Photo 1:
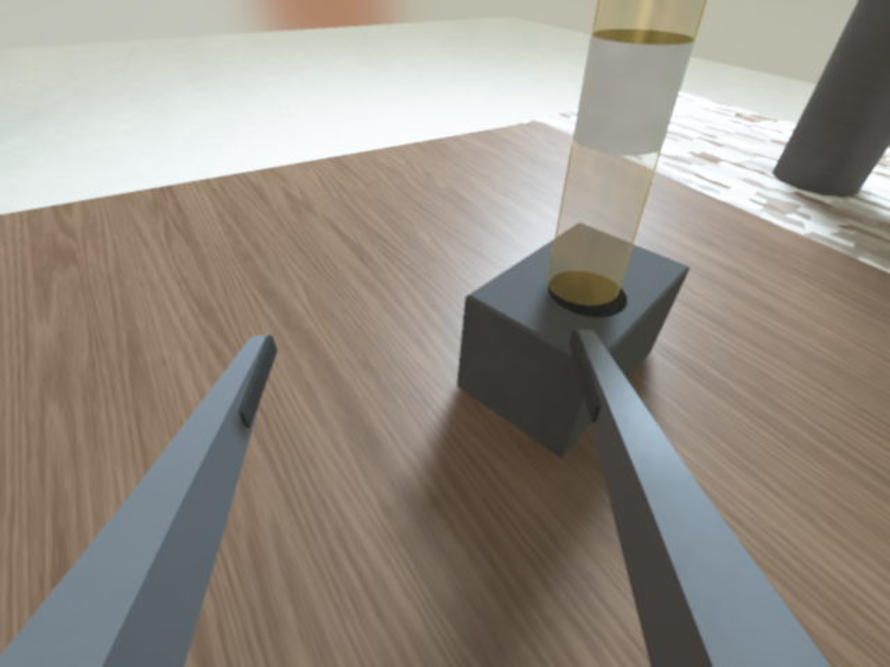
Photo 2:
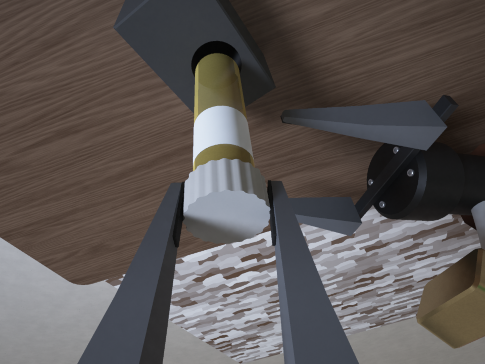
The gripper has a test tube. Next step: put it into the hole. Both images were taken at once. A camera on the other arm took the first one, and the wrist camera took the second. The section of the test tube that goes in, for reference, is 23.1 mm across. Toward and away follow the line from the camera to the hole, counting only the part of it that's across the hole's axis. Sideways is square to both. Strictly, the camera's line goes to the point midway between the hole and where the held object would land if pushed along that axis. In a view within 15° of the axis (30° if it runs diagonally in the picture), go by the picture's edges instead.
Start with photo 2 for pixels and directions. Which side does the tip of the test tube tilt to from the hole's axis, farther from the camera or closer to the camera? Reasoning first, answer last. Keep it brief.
If it were straight, the test tube would be seen about 26° from end-on
It's seen about 28° from end-on
Its tail end leans 28 - 26 = 2° farther from the camera, so its tip points closer to the camera
So: Closer

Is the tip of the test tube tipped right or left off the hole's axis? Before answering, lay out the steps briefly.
Tip at (217, 73)
50 mm back along its center line: (221, 133)
If it were straight, that would be at (224, 129)
The difference has a component of 3.7 px left
At about 2.39 px/mm, that's 3.7 / 2.39 = 1.5 mm
Its tail end leans asin(1.5 / 50) = 2° that way, so its tip points right
So: Right

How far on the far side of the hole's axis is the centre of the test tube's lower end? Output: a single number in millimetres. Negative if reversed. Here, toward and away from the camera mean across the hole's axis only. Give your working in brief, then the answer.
Photo 2: tip at (217, 73), hole at (216, 66)
Photo 1: tip at (581, 286), hole at (587, 292)
Let g be the gap along the axis, d the offset away from photo 2's camera, and s the offset to the right in photo 2
s ≈ -0.1 mm
In photo 2 it looks 3.7 mm out along the axis: 0.43 g + 0.9 d = 3.7
In photo 1 it looks 1.4 mm out along the axis: 0.83 g - 0.36 d - 0.41 s = 1.4
Solving: g = 2.8 mm, d = 2.8 mm
So: 2.8
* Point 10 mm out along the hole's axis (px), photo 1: (594, 267)
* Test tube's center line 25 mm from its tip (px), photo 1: (598, 216)
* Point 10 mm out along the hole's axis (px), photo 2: (217, 75)
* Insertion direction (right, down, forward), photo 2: [-0.12, -0.70, 0.71]
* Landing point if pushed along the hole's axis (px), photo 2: (217, 71)
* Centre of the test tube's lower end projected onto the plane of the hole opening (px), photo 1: (579, 293)

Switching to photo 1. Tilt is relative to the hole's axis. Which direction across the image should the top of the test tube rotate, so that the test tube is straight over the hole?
Right

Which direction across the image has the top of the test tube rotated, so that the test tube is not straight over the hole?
Left
